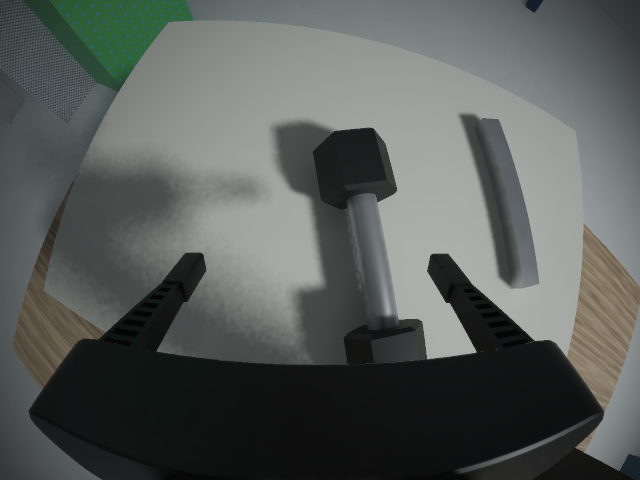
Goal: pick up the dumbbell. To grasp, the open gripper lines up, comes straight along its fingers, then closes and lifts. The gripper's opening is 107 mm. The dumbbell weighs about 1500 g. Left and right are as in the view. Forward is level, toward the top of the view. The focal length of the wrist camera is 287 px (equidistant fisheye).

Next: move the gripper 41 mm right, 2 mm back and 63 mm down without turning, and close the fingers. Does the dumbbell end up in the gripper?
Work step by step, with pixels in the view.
Open fingertips: (298, 275) and (448, 273)
Their height above the table: 47 mm
Way in: clear.
Between the pads: nothing. They close 7 mm short of it.
Answer: No

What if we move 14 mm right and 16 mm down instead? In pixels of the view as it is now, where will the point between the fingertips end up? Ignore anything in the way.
(343, 266)

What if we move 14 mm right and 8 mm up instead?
(349, 262)

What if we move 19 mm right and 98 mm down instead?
(340, 274)

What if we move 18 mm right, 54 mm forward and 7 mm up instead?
(354, 149)
